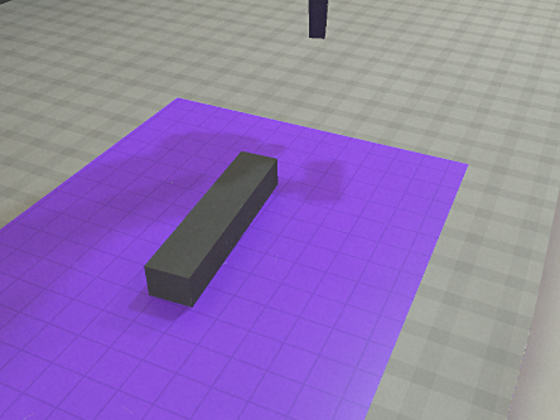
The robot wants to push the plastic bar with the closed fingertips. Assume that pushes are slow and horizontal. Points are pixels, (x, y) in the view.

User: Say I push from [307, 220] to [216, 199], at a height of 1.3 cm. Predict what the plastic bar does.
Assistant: It slides, and turns counterclockwise by about 25° (seen from above).
